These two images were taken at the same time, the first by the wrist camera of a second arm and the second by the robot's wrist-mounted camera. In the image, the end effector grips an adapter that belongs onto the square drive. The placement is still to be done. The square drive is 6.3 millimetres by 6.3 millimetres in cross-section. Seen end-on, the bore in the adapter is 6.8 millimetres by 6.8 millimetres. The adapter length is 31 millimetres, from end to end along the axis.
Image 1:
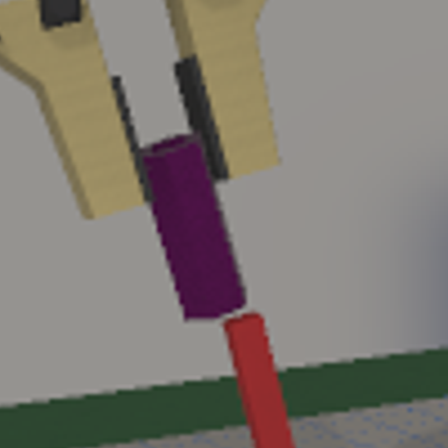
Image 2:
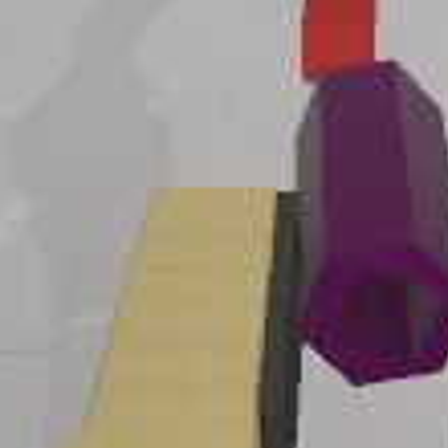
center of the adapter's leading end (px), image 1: [216, 308]
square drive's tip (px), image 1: [241, 317]
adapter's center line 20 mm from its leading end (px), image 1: [186, 205]
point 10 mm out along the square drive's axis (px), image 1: [228, 264]
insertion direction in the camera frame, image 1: [0.24, 0.92, 0.30]
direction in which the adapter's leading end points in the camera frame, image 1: [0.27, 0.87, 0.42]
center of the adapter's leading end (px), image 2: [368, 120]
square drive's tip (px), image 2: [337, 54]
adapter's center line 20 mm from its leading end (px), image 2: [377, 236]
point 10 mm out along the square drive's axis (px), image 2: [332, 116]
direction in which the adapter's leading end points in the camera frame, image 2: [-0.06, -0.54, 0.84]
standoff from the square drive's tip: 1.9 mm
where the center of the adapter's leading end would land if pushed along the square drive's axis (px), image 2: [369, 109]
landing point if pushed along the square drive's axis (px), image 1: [219, 318]
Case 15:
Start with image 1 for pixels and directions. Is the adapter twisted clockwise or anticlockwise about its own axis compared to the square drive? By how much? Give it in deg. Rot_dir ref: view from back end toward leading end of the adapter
20° clockwise
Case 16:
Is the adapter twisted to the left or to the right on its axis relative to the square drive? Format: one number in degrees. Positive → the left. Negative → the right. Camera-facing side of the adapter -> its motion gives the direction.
20
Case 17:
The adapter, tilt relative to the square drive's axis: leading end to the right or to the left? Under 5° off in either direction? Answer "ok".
ok
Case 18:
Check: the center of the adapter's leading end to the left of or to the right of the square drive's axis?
left
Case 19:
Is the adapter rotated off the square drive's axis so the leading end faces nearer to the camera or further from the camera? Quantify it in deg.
7° further
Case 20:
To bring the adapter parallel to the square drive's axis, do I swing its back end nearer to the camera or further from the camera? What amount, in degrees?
7° further
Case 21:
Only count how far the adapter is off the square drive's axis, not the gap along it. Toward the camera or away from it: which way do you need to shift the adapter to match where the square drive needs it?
Toward
